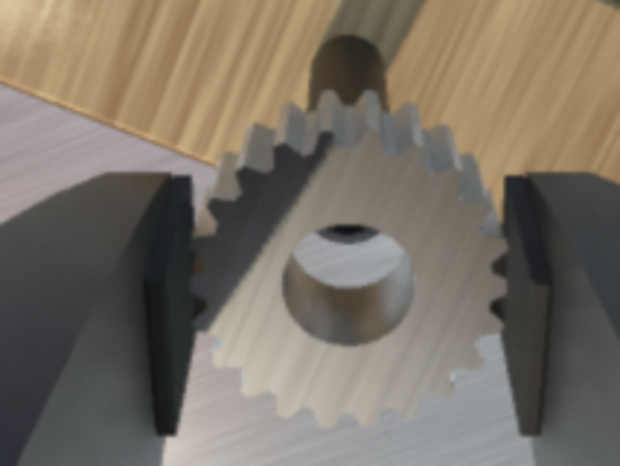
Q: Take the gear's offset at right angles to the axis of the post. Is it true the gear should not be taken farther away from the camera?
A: Yes
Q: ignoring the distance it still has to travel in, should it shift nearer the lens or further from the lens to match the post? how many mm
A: nearer the lens, 2.0 mm
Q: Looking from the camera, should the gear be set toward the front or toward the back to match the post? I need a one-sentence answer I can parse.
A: It should be set toward the front.
